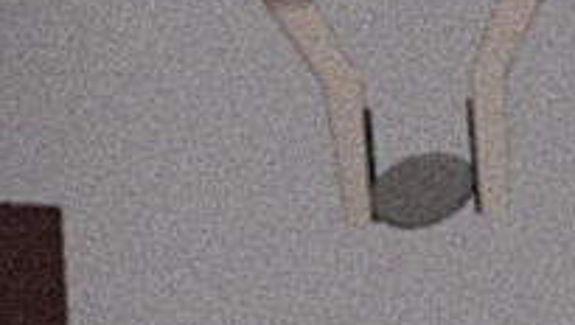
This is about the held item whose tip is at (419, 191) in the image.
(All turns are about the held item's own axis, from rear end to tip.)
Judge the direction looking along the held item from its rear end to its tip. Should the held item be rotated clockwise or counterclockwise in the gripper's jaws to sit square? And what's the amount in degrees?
counterclockwise, 14 degrees
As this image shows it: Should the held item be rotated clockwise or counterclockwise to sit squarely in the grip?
clockwise
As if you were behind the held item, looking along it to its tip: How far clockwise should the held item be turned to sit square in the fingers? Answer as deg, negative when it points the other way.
-14
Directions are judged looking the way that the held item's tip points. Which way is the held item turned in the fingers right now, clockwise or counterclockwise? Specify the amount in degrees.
clockwise, 14 degrees
